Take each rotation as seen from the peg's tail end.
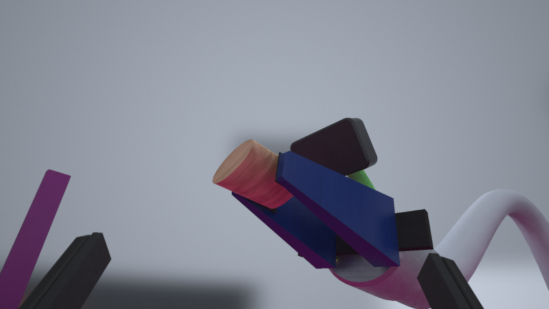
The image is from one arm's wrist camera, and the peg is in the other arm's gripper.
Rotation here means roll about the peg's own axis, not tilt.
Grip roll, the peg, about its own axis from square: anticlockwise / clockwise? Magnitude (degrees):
clockwise, 29.8 deg
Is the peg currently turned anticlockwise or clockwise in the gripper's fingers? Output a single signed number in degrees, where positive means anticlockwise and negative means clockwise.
-29.8
